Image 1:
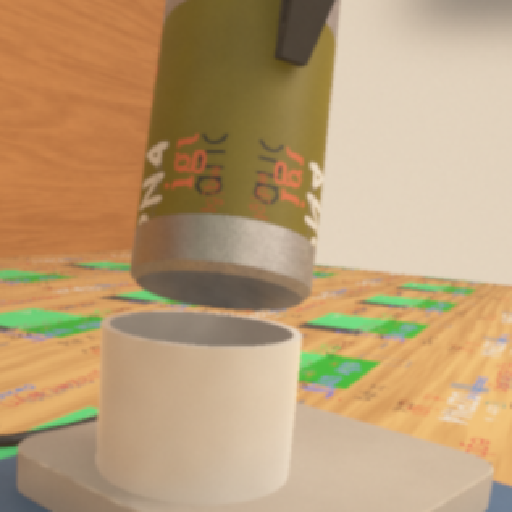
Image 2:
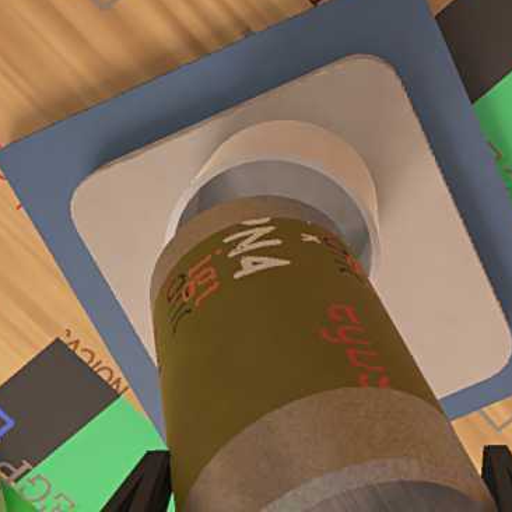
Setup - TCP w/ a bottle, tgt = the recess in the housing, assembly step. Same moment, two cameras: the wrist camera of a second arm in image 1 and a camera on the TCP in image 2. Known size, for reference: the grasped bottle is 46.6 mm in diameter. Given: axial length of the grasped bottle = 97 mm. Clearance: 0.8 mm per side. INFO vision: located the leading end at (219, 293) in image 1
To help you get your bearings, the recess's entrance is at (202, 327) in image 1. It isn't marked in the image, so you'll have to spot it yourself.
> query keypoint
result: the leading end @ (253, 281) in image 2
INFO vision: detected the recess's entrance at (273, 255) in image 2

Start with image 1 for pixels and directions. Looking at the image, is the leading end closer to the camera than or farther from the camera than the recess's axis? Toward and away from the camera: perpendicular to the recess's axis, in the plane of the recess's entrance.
closer
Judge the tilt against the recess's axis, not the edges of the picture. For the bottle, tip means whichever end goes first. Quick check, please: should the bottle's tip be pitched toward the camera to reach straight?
No
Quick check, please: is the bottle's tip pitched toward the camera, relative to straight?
Yes
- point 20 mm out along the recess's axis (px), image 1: (207, 250)
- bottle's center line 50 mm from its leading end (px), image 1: (240, 108)
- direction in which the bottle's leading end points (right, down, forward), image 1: [-0.12, 0.99, -0.12]
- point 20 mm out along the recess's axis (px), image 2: (263, 288)
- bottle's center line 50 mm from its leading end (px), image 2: (303, 428)
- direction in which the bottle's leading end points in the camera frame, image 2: [-0.35, -0.40, 0.85]
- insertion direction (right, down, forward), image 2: [-0.06, -0.24, 0.97]
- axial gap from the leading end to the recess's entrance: 0.95 cm
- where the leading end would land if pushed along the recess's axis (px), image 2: (258, 265)
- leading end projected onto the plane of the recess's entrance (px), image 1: (216, 329)
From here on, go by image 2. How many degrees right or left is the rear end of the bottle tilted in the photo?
19° right.
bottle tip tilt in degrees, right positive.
-19
